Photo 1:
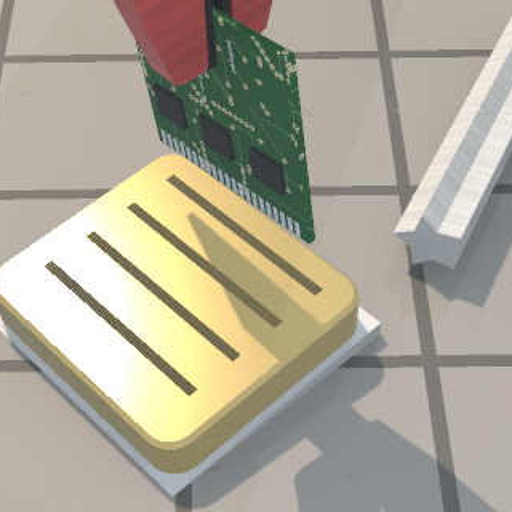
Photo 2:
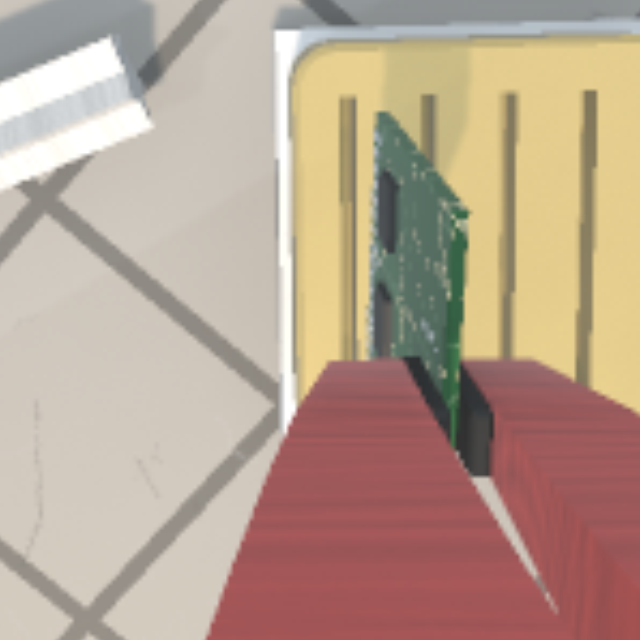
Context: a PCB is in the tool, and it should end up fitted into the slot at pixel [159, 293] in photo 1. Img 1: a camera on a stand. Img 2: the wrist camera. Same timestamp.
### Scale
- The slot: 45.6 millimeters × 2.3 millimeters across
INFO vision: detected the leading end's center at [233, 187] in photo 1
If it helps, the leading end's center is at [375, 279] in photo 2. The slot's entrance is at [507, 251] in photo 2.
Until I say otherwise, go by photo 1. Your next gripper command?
Swing the PCB's tail end 4° right and 4° towards the camera, pivoting on its leading end. Shift the PCB 0.0172 m left and 0.0120 m towards the camera. Then slide it straight in.
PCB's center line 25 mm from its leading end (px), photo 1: [214, 85]
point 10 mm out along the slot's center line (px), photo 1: [154, 261]
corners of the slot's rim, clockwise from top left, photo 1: [85, 236], [93, 230], [241, 354], [232, 361]
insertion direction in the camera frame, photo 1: [0.06, 0.55, 0.83]
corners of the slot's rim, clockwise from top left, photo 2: [501, 92], [517, 91], [512, 403], [497, 404]
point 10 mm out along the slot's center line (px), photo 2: [526, 269]
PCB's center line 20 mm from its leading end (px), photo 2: [404, 342]
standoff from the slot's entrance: 0.0149 m
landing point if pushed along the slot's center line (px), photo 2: [359, 252]
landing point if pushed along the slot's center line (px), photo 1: [237, 237]
